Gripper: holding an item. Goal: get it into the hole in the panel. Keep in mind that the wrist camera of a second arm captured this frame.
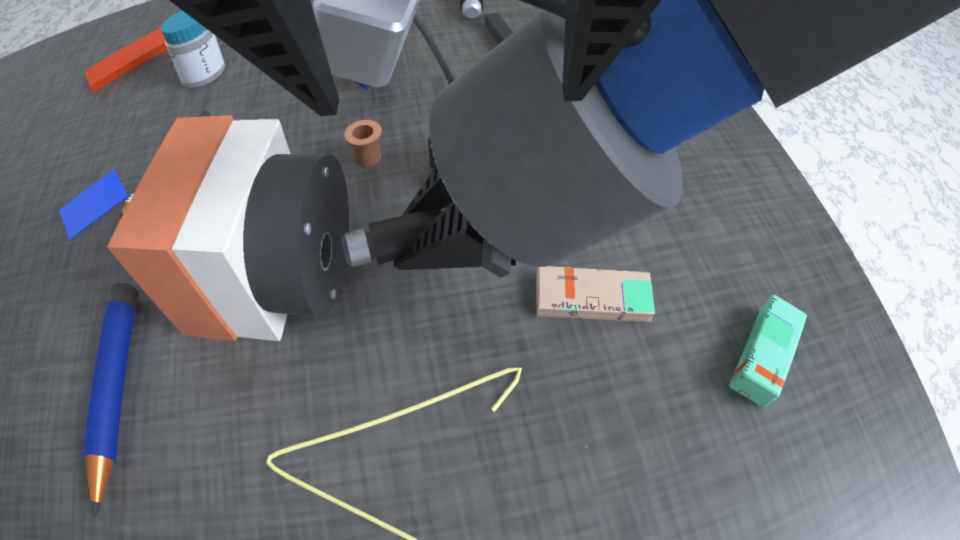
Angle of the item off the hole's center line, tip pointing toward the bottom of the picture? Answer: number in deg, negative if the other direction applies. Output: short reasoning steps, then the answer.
Tip at (344, 251)
30 mm back along its center line: (405, 236)
If it were straight, that would be at (406, 254)
The difference has a component of 18.4 px toward the top of the picture
At about 2.12 px/mm, that's 18.4 / 2.12 = 8.7 mm
Its back end leans asin(8.7 / 30) = 17° that way, so its tip points toward the bottom of the picture
=> 17

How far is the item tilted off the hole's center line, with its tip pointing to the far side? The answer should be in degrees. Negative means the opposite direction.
-13
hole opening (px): (326, 251)
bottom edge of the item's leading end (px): (347, 262)
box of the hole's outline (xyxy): [320, 234, 331, 268]
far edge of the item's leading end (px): (345, 252)
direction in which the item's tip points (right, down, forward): [-0.95, 0.24, -0.19]
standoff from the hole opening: 9.3 mm
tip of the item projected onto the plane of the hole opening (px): (325, 250)
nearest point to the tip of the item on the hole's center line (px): (344, 252)
